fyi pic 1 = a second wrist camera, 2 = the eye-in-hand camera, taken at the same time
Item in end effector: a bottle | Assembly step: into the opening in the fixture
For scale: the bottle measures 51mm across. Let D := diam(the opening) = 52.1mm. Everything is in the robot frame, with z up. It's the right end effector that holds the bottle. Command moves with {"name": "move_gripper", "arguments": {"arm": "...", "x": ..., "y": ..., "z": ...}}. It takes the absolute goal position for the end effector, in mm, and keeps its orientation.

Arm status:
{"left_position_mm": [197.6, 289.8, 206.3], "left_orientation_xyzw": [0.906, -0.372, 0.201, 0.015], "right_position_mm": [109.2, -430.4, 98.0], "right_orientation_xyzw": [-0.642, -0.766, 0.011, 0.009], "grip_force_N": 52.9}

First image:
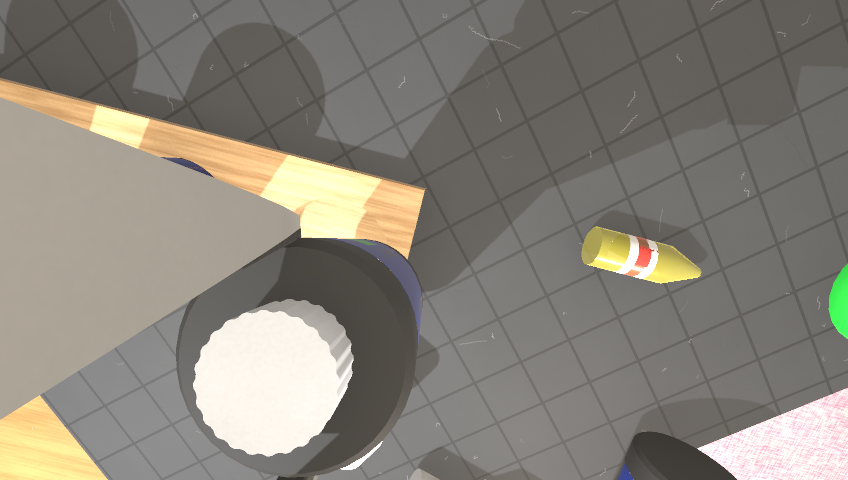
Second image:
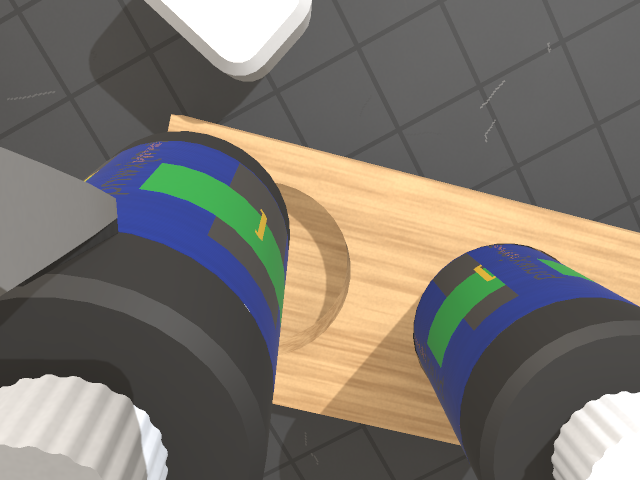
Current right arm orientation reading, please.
[-0.642, -0.766, 0.011, 0.009]
